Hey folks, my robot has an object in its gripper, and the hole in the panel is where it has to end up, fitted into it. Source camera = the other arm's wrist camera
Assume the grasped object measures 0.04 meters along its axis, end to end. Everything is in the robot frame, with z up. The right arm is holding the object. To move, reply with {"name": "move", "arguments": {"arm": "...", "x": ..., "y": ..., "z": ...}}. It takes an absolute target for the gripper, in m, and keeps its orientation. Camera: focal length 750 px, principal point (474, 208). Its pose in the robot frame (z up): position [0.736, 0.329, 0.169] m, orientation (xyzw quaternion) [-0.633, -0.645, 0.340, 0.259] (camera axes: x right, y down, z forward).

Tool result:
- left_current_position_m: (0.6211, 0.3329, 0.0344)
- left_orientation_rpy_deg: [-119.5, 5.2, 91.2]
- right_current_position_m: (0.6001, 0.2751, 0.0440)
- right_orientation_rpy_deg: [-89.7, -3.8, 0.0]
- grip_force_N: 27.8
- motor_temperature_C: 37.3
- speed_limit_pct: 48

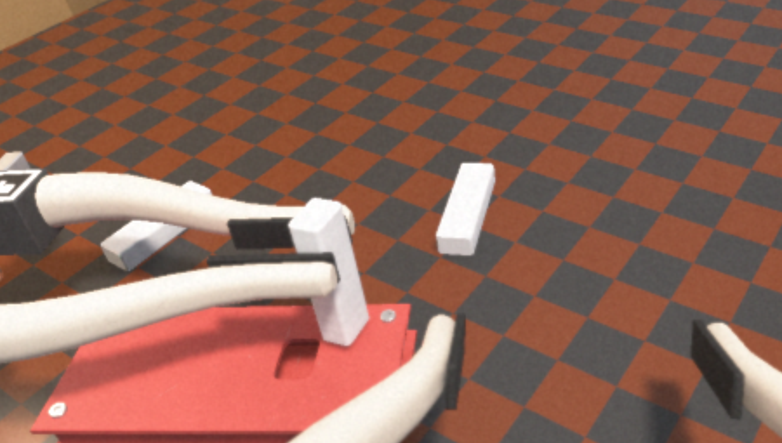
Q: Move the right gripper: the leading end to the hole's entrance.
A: {"name": "move", "arguments": {"arm": "right", "x": 0.6082, "y": 0.2624, "z": 0.0417}}
